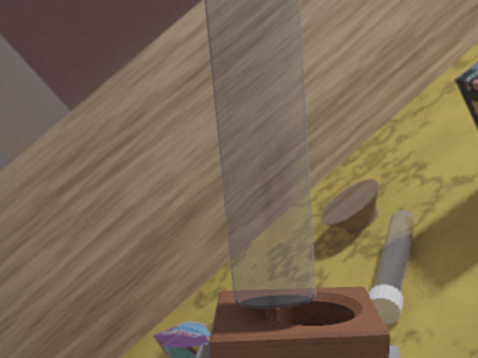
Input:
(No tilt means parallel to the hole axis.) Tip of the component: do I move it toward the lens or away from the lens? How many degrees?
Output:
Away from the lens, 9.4°

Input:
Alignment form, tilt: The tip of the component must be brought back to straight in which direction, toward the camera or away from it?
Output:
The tip must be brought back 9.4° away from the camera.

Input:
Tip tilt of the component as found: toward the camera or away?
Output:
As found, the tip is tilted 9.4° toward the camera.

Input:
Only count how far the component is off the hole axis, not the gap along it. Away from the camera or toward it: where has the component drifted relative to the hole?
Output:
Toward it

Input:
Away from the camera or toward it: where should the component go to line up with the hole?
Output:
Away from it

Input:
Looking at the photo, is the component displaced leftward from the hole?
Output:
Yes

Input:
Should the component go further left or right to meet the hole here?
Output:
right

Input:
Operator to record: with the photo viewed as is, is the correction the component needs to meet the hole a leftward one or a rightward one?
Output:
Rightward

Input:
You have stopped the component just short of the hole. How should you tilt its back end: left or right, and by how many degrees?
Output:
Right, 2.2°
